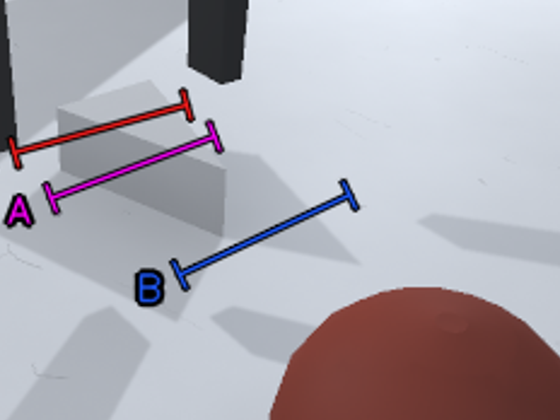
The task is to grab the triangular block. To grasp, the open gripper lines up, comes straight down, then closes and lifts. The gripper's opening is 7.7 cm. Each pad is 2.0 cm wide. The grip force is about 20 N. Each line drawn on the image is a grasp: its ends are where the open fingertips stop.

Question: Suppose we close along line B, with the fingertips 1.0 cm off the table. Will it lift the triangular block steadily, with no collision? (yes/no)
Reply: no
